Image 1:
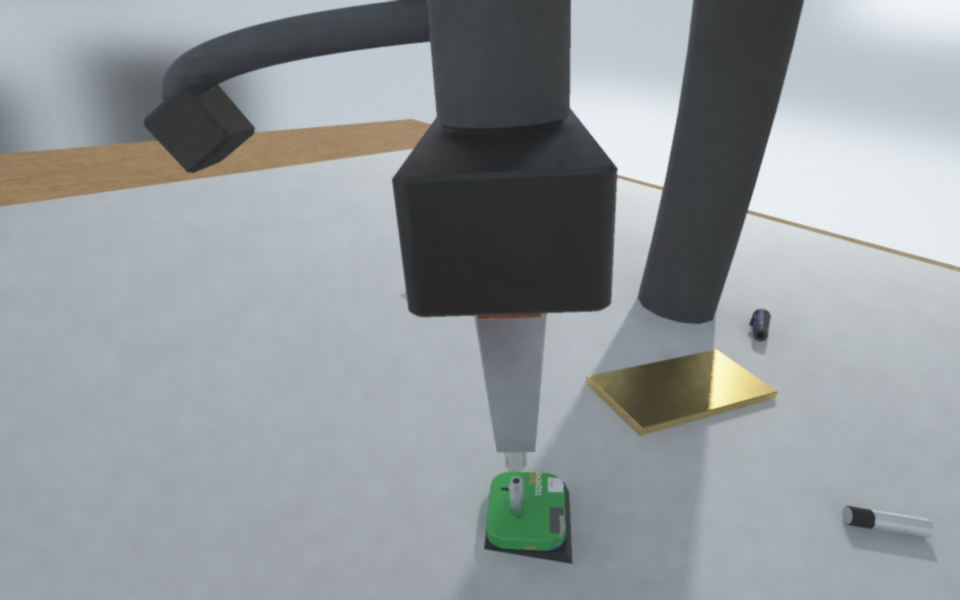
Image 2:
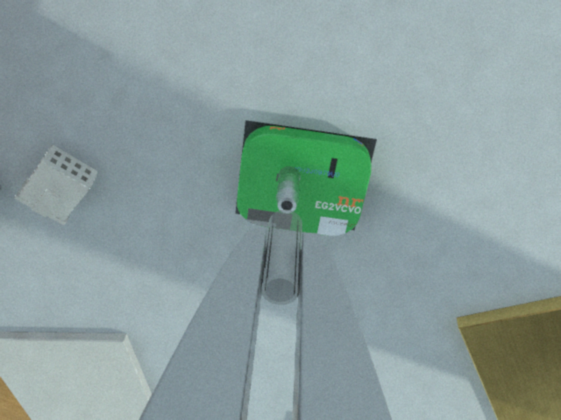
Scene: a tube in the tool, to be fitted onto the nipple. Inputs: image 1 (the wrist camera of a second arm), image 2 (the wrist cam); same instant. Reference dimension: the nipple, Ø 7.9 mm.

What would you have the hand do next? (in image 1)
It's lined up and straight, so guide it straight on.
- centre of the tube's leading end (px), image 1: (515, 464)
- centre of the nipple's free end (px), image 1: (516, 480)
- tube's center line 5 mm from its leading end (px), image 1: (515, 456)
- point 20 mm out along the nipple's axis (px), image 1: (515, 449)
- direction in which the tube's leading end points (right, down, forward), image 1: [0.06, 0.90, 0.43]
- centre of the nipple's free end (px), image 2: (286, 205)
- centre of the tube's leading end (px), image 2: (285, 223)
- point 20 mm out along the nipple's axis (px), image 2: (284, 240)
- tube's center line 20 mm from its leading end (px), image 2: (282, 261)
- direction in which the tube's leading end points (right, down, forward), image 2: [0.05, -0.54, 0.84]
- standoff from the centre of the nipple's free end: 10.3 mm
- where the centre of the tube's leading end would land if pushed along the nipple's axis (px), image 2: (286, 205)
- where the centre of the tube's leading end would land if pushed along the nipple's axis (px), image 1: (516, 480)
